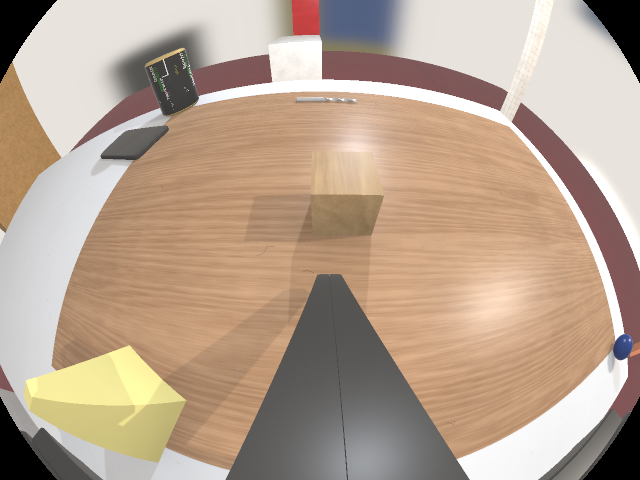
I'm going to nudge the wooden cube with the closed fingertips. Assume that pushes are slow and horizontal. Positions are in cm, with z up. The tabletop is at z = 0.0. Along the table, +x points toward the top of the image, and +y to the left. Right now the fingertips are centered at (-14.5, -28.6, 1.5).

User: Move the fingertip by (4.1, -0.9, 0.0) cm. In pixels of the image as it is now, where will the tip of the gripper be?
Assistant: (343, 214)

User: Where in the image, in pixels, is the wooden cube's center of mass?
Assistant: (342, 193)

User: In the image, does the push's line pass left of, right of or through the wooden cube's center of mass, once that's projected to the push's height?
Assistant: Through it

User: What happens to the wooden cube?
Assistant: It slides along with almost no turn.
